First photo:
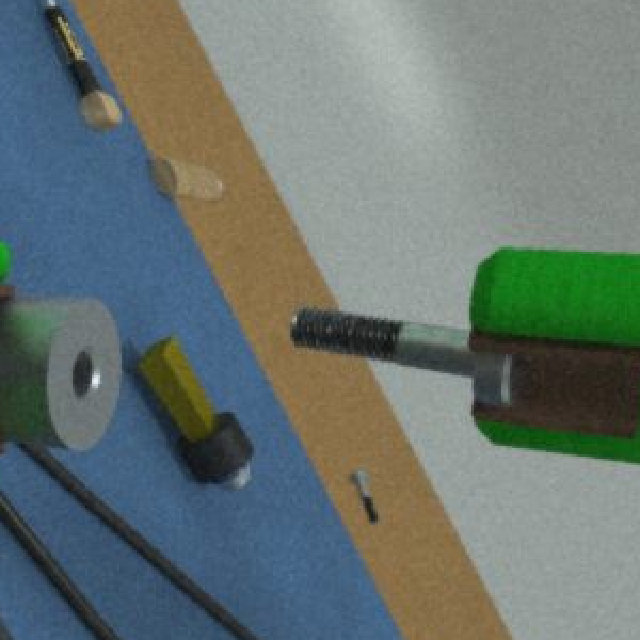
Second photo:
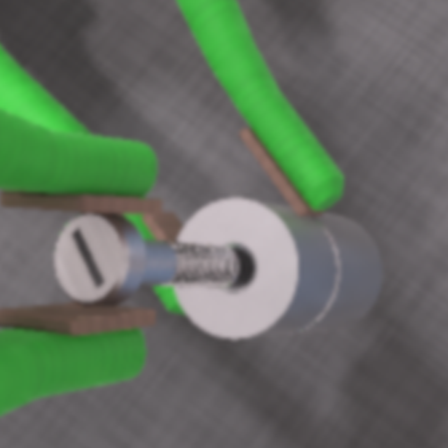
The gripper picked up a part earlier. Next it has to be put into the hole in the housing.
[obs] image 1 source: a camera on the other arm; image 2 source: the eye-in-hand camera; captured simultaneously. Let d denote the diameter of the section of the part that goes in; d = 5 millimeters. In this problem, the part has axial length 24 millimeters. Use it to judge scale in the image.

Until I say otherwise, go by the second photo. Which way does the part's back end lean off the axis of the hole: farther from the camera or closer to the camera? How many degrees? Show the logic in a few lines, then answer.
Leading end at (221, 267)
20 mm back along its center line: (113, 259)
If it were straight, that would be at (137, 263)
The difference has a component of 25.7 px farther from the camera
At about 8.67 px/mm, that's 25.7 / 8.67 = 3.0 mm
Its back end leans asin(3.0 / 20) = 9° that way, so its leading end points closer to the camera
Final answer: farther, 9 degrees

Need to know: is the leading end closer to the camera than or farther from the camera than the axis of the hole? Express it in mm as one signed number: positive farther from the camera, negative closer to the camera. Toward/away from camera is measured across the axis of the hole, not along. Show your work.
The second photo: leading end at (221, 267), hole at (233, 268)
The first photo: leading end at (298, 326), hole at (86, 374)
Let g be the gap along the axis, d the offset away from the second photo's camera, and s the offset downward in the second photo
s ≈ 0.0 mm
In the second photo it looks 1.4 mm out along the axis: 0.41 g + 0.91 d = 1.4
In the first photo it looks 24.0 mm out along the axis: 0.88 g - 0.28 d + 0.39 s = 24.0
Solving: g = 24.3 mm, d = -9.4 mm
Final answer: -9.4

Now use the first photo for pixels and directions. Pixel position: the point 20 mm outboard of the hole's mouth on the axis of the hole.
(241, 387)

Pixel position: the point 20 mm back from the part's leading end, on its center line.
(478, 355)

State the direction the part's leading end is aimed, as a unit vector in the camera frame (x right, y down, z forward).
[-0.79, -0.15, 0.59]

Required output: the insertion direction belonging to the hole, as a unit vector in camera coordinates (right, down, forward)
[-0.86, -0.05, 0.50]

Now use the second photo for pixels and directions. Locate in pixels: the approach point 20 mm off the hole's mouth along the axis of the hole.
(165, 265)

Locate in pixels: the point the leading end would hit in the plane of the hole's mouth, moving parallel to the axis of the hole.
(298, 270)

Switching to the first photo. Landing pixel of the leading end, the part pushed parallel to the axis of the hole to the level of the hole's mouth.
(112, 316)
